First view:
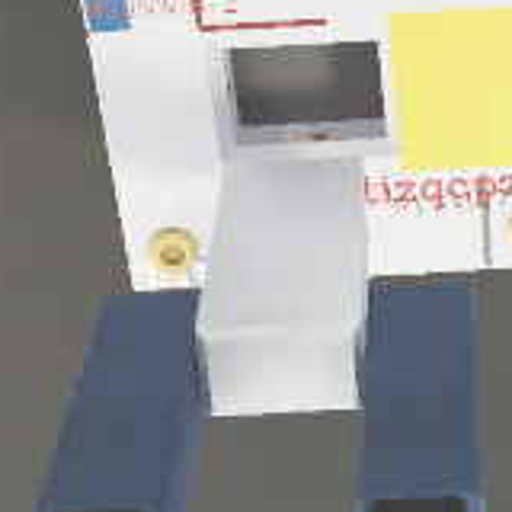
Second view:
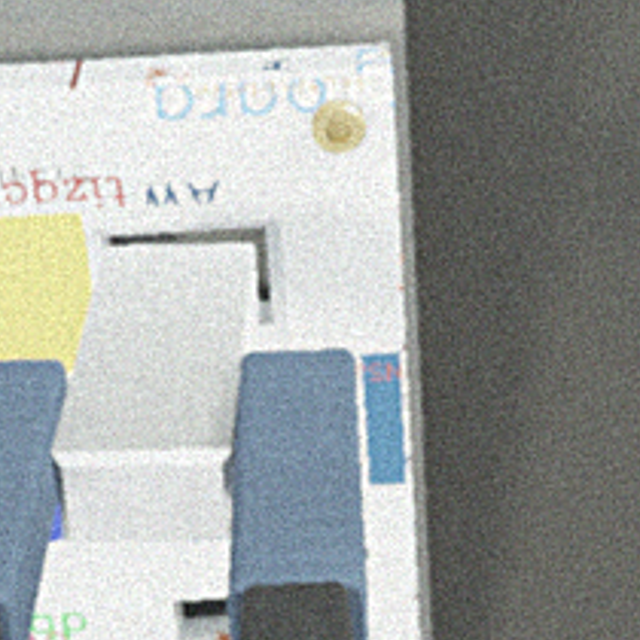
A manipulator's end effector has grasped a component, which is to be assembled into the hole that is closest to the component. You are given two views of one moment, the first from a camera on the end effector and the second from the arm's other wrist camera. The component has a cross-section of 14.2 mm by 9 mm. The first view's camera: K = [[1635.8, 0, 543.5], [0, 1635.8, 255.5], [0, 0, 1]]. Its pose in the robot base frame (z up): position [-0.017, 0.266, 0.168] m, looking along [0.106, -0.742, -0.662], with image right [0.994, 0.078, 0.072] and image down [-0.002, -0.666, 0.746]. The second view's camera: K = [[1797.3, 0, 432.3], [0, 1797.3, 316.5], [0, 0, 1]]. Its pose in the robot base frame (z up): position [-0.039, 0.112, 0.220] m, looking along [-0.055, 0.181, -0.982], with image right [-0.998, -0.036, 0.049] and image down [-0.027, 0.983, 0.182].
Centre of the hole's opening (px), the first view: (304, 99)
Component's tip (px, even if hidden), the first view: (298, 194)
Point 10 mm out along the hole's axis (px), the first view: (298, 139)
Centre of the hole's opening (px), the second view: (188, 288)
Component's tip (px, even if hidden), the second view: (183, 281)
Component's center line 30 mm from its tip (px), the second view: (152, 462)
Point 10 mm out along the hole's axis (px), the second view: (182, 336)
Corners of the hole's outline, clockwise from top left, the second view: (99, 242), (265, 232), (273, 332), (113, 342)
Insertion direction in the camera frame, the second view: [-0.06, -0.49, 0.87]
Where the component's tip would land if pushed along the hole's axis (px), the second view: (189, 233)
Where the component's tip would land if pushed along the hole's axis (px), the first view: (304, 151)

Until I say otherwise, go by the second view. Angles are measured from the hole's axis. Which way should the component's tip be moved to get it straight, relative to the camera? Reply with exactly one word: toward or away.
away

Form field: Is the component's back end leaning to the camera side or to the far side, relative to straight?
The back end leans 2° to the far side.

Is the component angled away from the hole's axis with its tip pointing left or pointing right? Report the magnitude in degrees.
Right, 1°

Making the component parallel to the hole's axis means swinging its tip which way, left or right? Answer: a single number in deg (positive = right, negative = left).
-1

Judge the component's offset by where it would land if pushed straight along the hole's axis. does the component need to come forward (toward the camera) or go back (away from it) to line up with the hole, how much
back, 6.3 mm

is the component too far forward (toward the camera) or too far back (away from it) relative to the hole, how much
too far forward, 6.3 mm
